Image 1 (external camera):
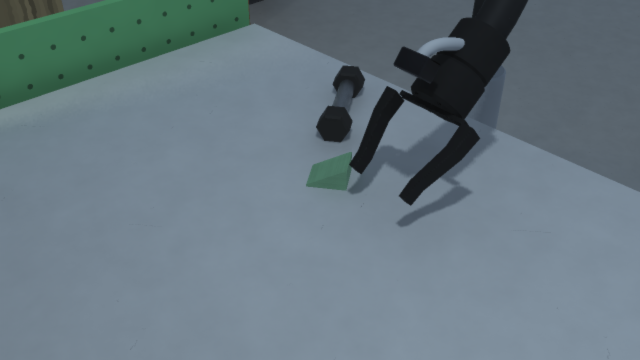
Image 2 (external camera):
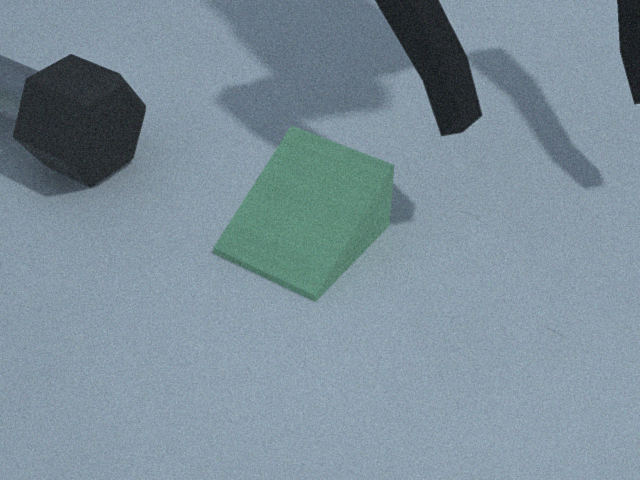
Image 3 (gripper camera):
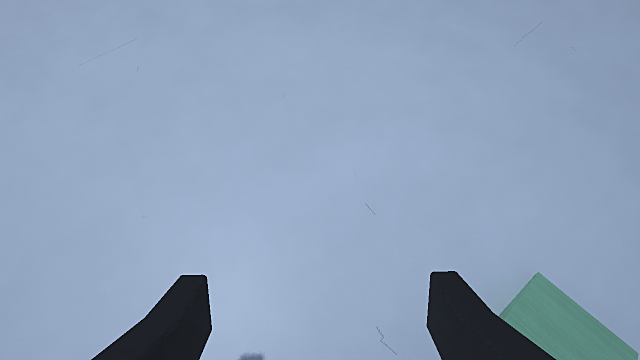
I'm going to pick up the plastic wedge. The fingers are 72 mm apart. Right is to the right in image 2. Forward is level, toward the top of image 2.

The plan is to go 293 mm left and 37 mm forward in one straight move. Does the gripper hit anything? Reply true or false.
true
